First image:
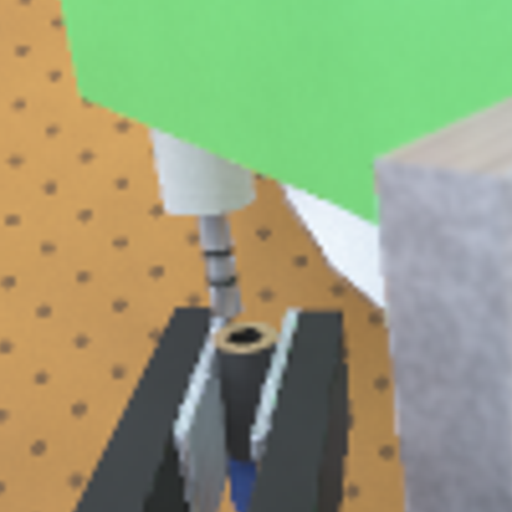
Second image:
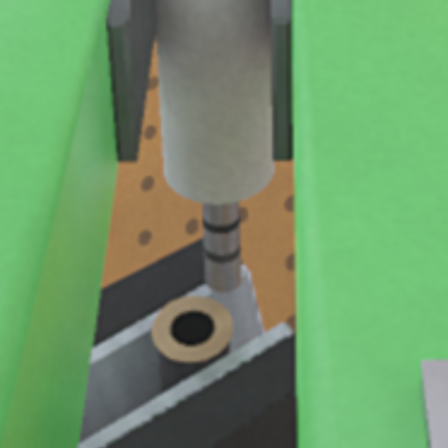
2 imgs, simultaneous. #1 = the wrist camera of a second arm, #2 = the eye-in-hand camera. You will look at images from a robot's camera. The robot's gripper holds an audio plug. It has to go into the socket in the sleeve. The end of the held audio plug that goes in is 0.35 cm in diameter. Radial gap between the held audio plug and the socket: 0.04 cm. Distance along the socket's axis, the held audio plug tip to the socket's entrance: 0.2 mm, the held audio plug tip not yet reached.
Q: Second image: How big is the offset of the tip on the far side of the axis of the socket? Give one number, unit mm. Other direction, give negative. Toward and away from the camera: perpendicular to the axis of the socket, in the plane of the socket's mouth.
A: 4.7
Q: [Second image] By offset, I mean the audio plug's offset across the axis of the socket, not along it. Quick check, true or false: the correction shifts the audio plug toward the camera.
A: True
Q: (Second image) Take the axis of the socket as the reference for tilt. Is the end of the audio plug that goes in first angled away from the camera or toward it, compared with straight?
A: toward
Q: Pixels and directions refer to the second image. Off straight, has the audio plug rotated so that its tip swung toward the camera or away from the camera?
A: Toward the camera
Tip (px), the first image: (227, 315)
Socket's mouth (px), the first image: (245, 336)
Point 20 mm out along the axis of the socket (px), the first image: (230, 169)
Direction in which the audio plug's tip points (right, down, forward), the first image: [0.04, 0.90, 0.43]
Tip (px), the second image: (223, 283)
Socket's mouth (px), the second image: (192, 328)
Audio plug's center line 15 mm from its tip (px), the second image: (219, 158)
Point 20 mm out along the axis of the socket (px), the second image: (181, 168)
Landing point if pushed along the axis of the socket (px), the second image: (223, 285)
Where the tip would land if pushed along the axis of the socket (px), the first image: (228, 317)
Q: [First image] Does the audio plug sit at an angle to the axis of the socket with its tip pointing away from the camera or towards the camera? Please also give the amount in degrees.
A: 3° towards
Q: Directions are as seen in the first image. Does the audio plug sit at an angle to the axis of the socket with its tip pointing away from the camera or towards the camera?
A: Towards
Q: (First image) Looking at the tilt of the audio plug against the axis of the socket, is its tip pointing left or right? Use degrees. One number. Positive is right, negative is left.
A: 3
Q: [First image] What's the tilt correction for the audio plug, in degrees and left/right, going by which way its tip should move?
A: 3° left
